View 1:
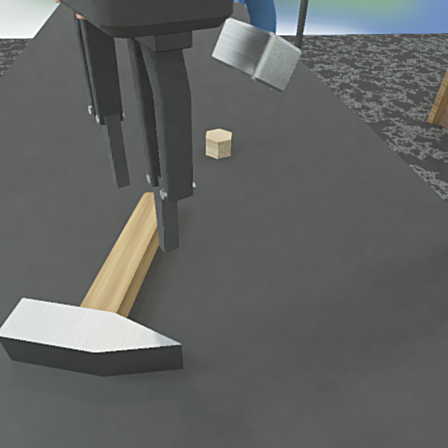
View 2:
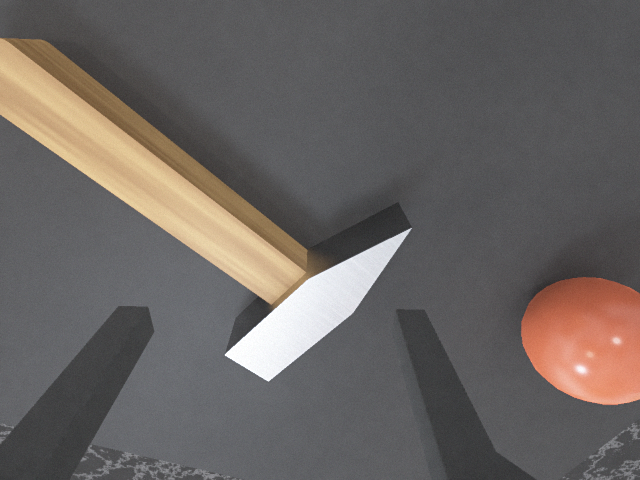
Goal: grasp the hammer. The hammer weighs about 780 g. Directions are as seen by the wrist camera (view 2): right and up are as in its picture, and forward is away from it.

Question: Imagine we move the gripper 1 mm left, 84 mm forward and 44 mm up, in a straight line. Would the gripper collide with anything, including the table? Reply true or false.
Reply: true

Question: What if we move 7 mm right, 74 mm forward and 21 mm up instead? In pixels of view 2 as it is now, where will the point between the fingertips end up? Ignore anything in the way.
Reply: (309, 241)

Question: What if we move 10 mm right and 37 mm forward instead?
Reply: (313, 298)

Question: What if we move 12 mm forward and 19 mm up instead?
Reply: (278, 248)

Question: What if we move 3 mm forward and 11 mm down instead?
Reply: (274, 360)
